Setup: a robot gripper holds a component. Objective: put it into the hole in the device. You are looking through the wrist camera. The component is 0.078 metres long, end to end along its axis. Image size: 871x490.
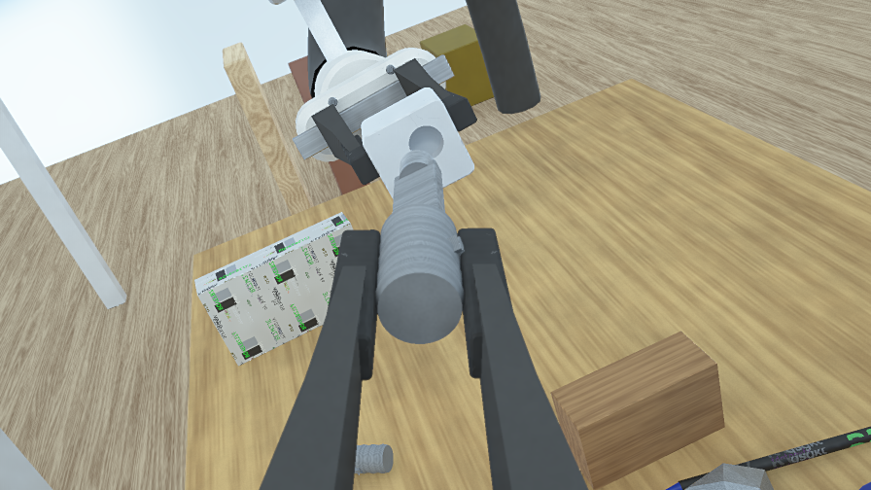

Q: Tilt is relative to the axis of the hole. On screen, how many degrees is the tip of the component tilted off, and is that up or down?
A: 8°, up
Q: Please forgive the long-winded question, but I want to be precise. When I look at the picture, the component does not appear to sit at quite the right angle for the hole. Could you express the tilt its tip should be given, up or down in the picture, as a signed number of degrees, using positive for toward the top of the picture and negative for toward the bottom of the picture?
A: -8°
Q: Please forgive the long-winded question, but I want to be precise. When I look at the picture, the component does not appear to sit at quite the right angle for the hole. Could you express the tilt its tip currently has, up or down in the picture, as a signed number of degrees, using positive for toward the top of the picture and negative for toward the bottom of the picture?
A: +8°
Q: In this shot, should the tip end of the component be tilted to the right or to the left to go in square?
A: It should be tilted to the left.
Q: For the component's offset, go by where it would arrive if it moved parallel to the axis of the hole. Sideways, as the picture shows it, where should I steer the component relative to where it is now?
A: Further right
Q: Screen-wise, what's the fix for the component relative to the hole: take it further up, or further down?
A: Take it further up on the screen.
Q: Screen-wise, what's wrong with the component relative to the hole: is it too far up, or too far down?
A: It's too far down on the screen.
